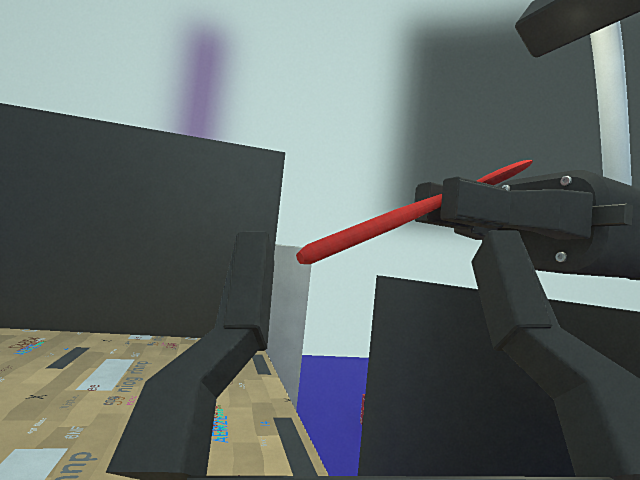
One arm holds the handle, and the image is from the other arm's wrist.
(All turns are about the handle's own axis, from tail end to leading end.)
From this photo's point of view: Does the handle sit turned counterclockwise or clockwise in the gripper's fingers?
Counterclockwise
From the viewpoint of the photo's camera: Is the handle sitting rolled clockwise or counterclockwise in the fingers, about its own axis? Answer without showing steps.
Counterclockwise
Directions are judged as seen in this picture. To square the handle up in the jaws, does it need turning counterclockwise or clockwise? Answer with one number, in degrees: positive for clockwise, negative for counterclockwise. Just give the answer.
16.3
